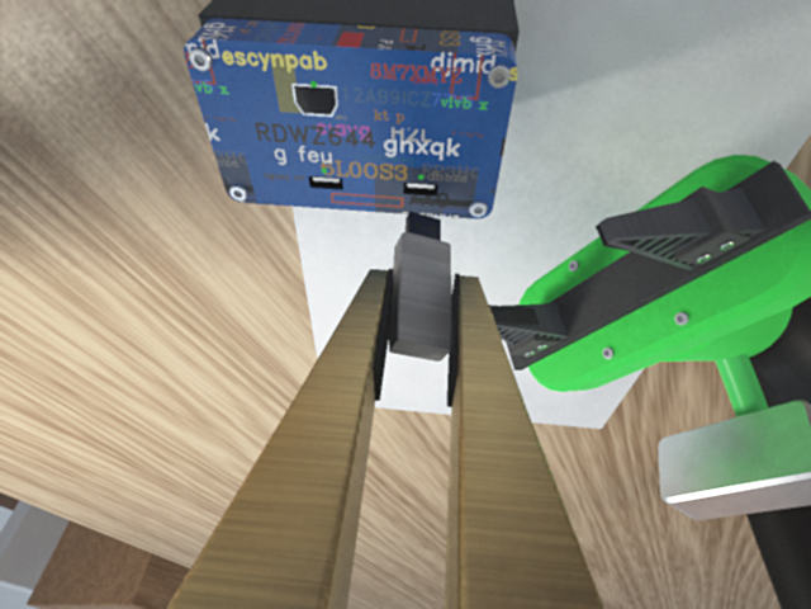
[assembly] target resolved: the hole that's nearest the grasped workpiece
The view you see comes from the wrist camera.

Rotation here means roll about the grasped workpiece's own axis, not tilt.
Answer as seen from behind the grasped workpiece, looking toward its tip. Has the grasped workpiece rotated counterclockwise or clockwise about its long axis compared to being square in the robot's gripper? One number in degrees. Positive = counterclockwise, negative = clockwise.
-19

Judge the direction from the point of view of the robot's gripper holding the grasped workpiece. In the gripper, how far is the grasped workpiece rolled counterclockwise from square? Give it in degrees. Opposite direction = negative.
-19

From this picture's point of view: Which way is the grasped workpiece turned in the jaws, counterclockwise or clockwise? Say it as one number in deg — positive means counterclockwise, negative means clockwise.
-19

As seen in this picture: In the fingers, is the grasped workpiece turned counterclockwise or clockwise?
Clockwise
